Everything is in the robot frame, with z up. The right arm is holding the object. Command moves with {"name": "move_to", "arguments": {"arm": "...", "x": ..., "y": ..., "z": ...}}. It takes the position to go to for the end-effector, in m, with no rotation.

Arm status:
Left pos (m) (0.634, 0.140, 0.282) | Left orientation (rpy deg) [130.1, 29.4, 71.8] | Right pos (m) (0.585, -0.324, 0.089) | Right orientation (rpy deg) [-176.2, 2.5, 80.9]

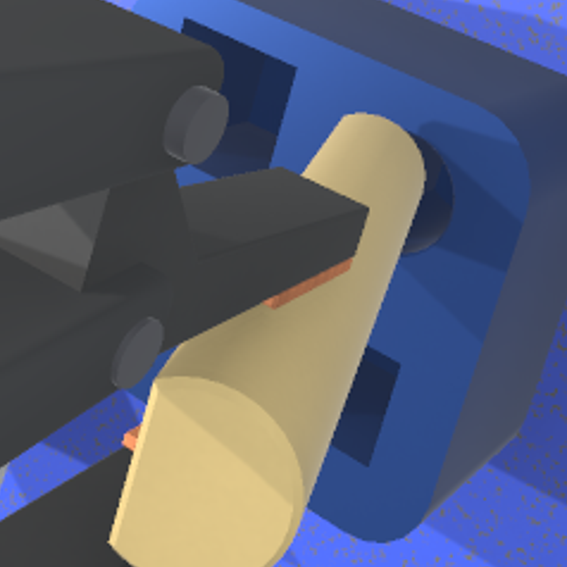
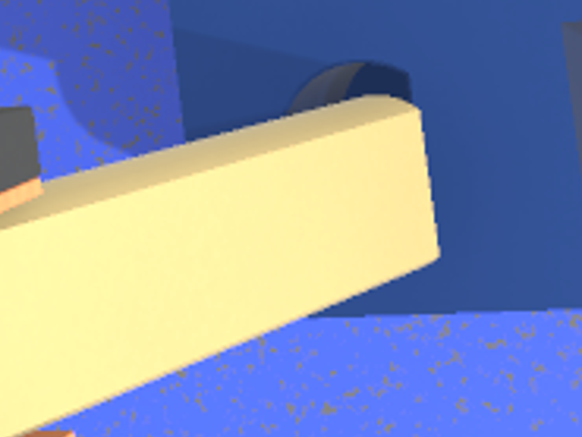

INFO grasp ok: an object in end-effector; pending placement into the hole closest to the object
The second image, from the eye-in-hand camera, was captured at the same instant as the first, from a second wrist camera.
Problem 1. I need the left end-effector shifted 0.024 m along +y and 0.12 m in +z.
{"name": "move_to", "arguments": {"arm": "left", "x": 0.634, "y": 0.164, "z": 0.402}}
